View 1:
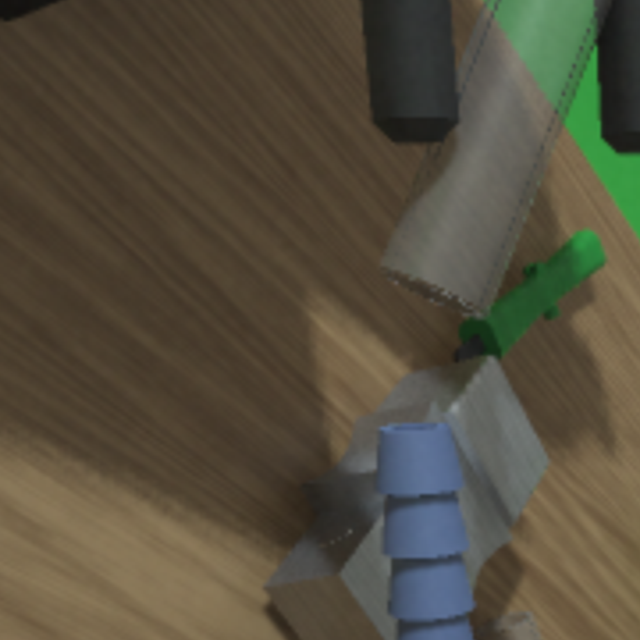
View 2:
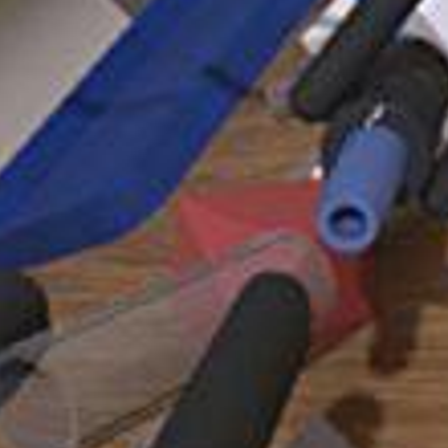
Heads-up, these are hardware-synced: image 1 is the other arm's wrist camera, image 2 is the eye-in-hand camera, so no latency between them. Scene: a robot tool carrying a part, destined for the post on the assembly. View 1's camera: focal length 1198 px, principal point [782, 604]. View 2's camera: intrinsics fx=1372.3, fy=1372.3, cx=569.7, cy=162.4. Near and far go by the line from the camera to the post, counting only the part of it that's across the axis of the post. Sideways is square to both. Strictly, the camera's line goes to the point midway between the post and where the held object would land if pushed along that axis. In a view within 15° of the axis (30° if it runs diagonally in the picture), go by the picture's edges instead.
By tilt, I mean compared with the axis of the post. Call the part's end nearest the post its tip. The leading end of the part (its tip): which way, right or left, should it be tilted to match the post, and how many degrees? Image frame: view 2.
Left, 25°

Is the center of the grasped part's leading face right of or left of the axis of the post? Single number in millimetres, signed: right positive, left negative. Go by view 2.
-2.9

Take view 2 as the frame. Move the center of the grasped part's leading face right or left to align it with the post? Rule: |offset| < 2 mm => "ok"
Right

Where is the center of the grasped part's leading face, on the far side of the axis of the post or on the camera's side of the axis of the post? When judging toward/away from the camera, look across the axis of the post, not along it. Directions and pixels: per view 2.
Far side
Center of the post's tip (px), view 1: [414, 427]
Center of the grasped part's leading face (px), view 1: [433, 295]
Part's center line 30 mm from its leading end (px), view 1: [534, 38]
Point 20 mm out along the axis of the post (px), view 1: [396, 235]
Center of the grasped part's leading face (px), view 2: [295, 278]
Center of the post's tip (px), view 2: [347, 223]
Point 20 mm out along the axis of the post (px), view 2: [321, 284]
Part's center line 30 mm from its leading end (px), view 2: [103, 374]
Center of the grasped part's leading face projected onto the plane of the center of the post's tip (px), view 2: [315, 236]
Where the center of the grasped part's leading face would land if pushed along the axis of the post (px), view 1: [444, 422]
